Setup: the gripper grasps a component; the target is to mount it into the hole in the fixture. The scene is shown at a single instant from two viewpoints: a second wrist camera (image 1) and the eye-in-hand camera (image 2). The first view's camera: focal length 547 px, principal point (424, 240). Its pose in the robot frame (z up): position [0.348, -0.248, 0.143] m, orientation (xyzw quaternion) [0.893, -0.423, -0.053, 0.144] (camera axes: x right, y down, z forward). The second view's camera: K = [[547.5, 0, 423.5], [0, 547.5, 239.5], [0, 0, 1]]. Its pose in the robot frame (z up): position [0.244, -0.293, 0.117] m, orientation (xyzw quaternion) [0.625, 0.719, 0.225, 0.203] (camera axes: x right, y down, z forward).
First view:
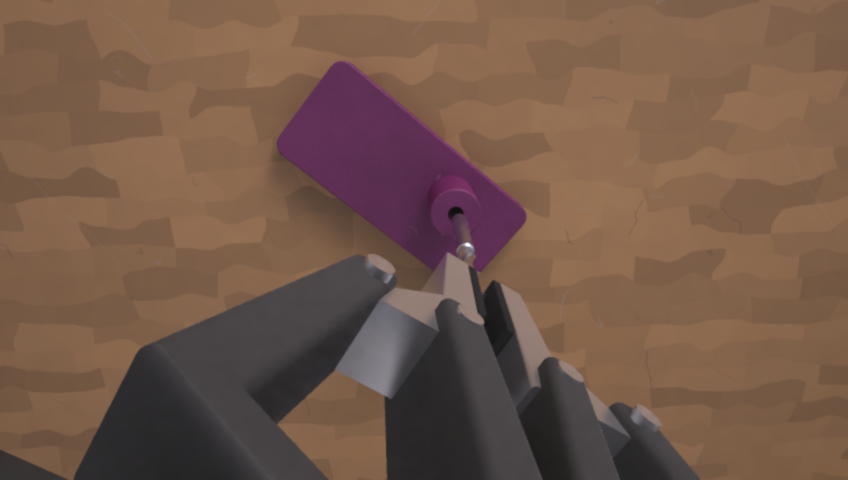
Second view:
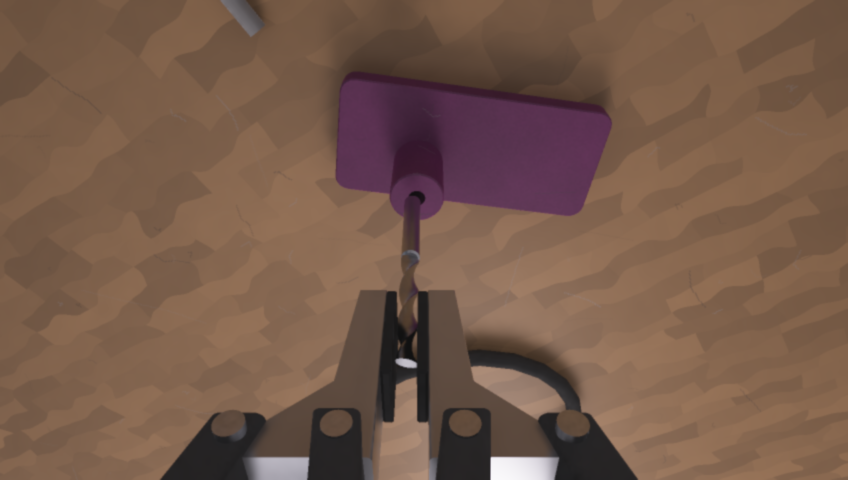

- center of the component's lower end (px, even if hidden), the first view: (458, 220)
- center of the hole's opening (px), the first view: (455, 214)
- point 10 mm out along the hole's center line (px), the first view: (458, 223)
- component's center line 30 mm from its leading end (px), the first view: (466, 255)
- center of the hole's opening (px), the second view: (416, 198)
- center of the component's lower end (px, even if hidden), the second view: (412, 202)
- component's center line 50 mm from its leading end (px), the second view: (408, 322)
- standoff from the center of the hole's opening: 0.3 cm
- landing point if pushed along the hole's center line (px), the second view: (412, 196)
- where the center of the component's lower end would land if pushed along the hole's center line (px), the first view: (458, 217)
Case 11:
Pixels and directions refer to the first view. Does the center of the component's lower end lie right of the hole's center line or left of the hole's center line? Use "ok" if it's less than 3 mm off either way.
ok
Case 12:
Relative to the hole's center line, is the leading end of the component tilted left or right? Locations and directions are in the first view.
right
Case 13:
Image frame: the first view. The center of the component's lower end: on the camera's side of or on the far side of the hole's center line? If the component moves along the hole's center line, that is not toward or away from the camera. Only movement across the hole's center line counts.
far side
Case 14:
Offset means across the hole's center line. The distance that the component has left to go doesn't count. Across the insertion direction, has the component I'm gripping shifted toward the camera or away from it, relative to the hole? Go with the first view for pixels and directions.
It has shifted away from the camera.
